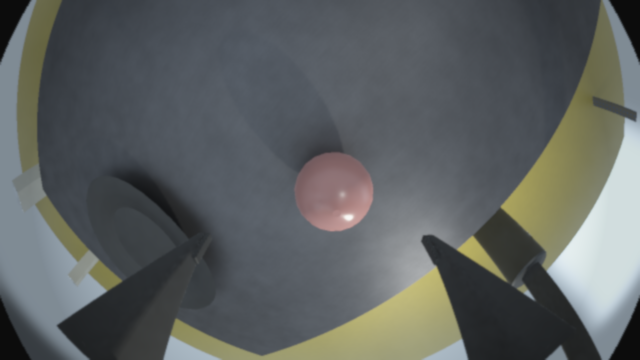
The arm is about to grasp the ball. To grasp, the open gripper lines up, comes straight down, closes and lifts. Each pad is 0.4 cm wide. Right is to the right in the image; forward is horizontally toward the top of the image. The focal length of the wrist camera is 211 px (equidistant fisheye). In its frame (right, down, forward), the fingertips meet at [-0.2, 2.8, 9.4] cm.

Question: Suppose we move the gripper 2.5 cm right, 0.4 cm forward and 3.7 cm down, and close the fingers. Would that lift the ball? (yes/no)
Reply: yes
